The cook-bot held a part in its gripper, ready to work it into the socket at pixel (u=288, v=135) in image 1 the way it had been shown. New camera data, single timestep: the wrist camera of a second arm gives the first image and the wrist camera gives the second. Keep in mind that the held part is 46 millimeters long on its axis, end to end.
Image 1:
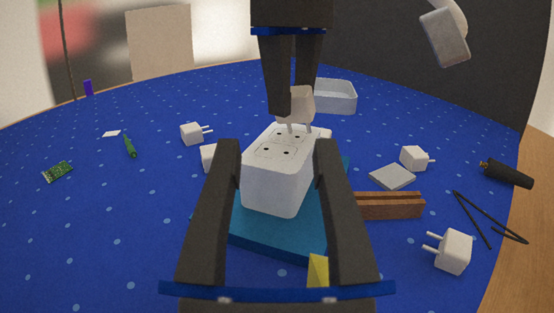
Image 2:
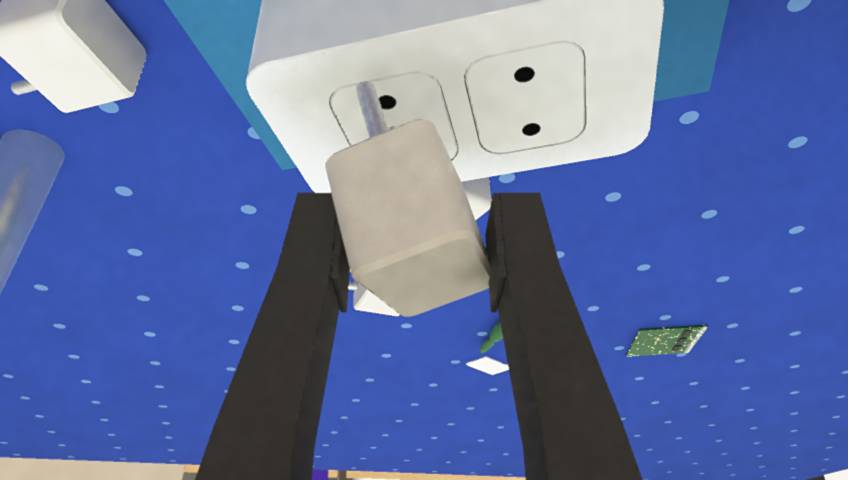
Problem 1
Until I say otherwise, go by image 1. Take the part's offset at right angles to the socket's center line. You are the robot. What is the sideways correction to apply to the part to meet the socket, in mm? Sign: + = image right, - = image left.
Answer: -11.6 mm

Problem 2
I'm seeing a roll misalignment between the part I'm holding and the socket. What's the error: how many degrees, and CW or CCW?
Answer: 3° CCW

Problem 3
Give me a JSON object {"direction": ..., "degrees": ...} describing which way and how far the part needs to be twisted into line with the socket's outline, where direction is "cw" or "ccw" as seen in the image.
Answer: {"direction": "cw", "degrees": 3}

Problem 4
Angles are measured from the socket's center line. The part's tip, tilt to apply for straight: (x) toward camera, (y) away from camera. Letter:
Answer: x

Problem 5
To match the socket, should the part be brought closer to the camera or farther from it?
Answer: Farther

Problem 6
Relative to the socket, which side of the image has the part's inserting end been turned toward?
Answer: Right

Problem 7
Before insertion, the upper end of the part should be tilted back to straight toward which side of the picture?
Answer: Right

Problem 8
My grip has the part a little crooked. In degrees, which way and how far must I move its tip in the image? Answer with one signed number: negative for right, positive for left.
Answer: 13°

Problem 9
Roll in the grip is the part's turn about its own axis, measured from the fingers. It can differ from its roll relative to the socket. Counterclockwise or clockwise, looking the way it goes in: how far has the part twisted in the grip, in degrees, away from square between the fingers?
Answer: counterclockwise, 16 degrees

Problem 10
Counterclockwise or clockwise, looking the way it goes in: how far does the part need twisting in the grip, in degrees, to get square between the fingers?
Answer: clockwise, 16 degrees
